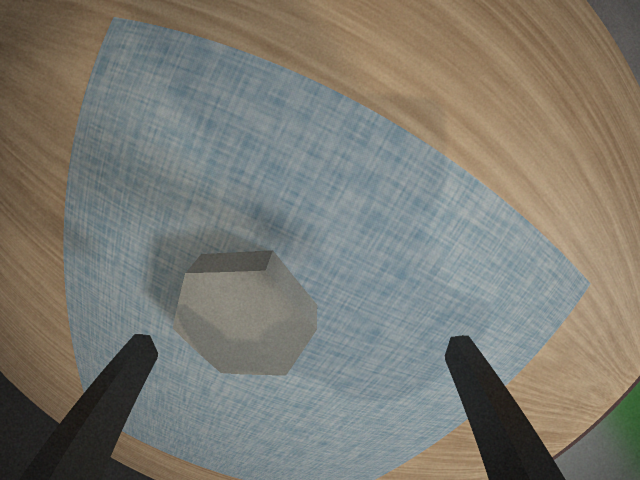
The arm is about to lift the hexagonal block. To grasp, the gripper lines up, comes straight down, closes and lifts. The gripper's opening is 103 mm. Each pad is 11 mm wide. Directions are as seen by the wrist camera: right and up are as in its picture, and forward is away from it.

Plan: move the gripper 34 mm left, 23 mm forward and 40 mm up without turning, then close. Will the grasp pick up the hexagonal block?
No
